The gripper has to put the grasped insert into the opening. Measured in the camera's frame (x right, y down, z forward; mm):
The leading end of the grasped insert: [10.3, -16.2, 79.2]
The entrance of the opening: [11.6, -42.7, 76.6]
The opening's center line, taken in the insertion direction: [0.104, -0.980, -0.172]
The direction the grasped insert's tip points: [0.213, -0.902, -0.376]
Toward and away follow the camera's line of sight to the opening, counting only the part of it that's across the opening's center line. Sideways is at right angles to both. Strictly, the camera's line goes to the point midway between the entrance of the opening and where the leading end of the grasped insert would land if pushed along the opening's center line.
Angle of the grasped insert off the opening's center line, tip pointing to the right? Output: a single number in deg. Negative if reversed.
+7.8
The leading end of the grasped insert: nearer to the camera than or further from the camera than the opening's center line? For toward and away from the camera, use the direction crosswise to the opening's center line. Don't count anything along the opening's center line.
Nearer
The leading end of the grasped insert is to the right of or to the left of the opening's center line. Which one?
Right
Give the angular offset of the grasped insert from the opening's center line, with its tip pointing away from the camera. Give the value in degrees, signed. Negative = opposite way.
-11.7
